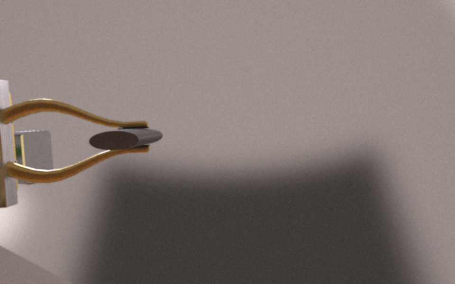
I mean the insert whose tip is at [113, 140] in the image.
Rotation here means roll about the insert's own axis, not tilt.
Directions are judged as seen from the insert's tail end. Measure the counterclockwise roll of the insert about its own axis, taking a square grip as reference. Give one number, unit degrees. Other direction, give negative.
0
